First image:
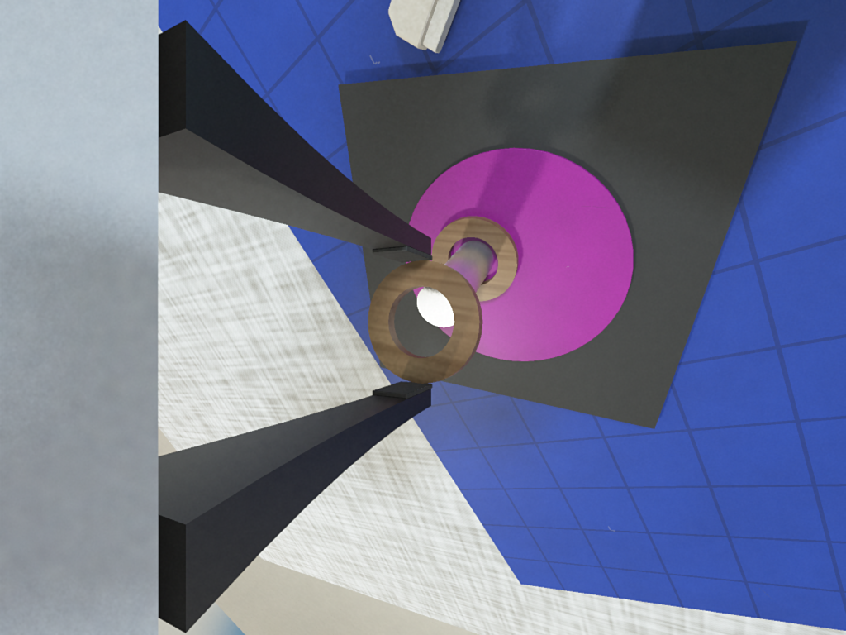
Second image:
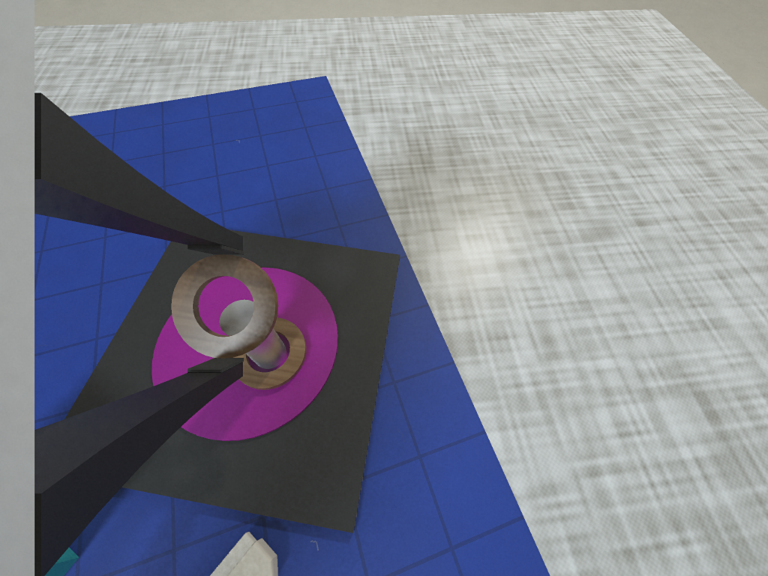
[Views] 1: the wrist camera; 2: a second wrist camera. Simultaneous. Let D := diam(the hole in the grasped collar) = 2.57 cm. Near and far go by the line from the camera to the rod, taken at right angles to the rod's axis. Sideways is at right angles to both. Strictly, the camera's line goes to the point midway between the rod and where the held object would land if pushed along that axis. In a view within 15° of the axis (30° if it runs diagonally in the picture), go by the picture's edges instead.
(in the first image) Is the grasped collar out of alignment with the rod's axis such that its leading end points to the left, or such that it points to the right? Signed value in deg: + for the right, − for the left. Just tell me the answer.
19

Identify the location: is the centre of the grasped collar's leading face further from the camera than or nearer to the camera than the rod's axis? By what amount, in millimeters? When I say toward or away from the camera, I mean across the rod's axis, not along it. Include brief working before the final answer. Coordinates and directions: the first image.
The first image: leading end at (424, 321), rod at (439, 306)
The second image: leading end at (228, 305), rod at (240, 317)
Let g be the gap along the axis, d the offset away from the first image's camera, and s the offset to the right in the first image
s ≈ -0.6 mm
In the first image it looks 7.7 mm out along the axis: 0.58 g + 0.81 d = 7.7
In the second image it looks -0.8 mm across the axis (right is positive): 1.0 d - 0.04 s = -0.8
Solving: g = 14.4 mm, d = -0.8 mm
=> nearer, 0.8 mm

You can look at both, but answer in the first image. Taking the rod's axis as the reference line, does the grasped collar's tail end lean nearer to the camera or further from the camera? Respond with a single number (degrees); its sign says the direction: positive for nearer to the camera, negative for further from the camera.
23

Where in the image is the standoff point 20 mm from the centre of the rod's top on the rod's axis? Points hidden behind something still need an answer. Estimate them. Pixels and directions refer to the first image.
(419, 332)

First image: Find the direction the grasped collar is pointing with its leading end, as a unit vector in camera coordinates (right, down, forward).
[0.42, 0.00, 0.91]

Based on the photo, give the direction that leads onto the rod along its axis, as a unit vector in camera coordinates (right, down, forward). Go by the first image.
[0.39, -0.49, 0.78]

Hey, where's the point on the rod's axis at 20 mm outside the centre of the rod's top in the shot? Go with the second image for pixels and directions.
(223, 297)

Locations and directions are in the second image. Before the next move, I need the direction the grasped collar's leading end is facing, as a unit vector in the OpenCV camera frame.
[0.00, 0.00, 1.00]

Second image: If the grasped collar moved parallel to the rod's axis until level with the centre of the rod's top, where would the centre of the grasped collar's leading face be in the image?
(239, 319)

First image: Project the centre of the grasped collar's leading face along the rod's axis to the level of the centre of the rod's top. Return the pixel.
(438, 303)

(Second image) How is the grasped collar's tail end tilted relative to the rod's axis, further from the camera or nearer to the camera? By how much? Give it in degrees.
nearer, 21 degrees
